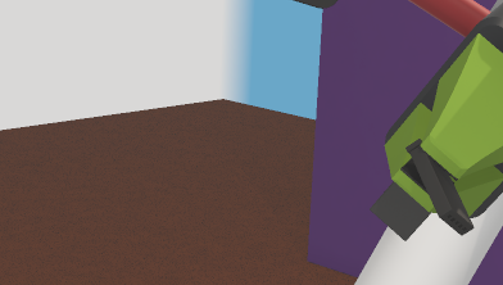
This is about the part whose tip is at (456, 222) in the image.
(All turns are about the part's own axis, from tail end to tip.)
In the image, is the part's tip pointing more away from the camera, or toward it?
toward
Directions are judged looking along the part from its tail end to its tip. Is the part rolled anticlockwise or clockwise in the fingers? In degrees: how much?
anticlockwise, 22°
